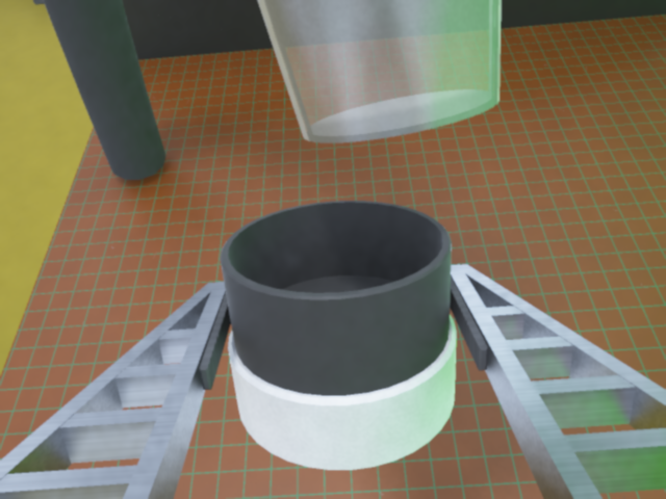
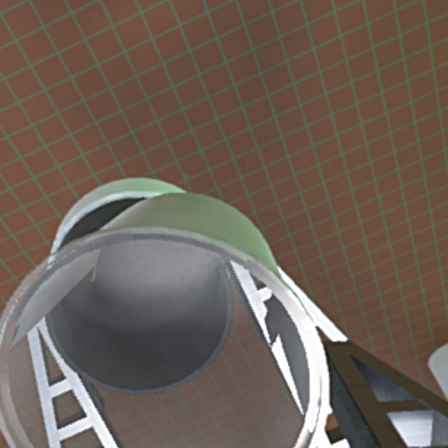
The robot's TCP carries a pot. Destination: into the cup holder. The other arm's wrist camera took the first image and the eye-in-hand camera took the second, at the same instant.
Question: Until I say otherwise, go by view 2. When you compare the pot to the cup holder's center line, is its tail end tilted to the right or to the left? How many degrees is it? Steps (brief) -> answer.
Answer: Leading end at [182, 283]
30 mm back along its center line: [167, 341]
If it were straight, that would be at [192, 341]
The difference has a component of 25.0 px to the left
At about 5.69 px/mm, that's 25.0 / 5.69 = 4.4 mm
Its tail end leans asin(4.4 / 30) = 8° that way, so its leading end points to the right
So: 8° left
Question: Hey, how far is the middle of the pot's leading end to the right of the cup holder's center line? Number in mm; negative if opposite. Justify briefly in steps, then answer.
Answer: Leading end at [182, 283], cup holder at [139, 310]
Gap along the axis ≈ 22.2 mm
Pushed straight in, it lands at [176, 252]
Its miss has a component of 42.7 px to the right
Scale that way ≈ 4.14 px/mm
Offset = 42.7 / 4.14 = 10.3 mm
So: 10.3
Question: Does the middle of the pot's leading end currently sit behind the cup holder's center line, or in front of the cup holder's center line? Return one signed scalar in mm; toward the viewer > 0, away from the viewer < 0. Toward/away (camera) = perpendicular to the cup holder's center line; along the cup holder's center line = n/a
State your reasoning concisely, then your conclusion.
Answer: View 2: leading end at [182, 283], cup holder at [139, 310]
View 1: leading end at [398, 116], cup holder at [334, 240]
Let g be the gap along the axis, d the offset away from view 2's camera, and s the offset to the right in view 2
s ≈ 10.3 mm
In view 2 it looks -5.4 mm out along the axis: 0.37 g + 0.93 d - 0.07 s = -5.4
In view 1 it looks 24.1 mm out along the axis: 0.91 g - 0.38 d - 0.15 s = 24.1
Solving: g = 22.4 mm, d = -13.9 mm
So: 13.9
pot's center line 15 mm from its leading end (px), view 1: [386, 38]
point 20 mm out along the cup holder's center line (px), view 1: [328, 143]
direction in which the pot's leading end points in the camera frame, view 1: [0.20, 0.91, 0.36]
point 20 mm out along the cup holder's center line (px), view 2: [140, 344]
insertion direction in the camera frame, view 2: [-0.02, -0.34, 0.94]
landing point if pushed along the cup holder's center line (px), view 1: [400, 217]
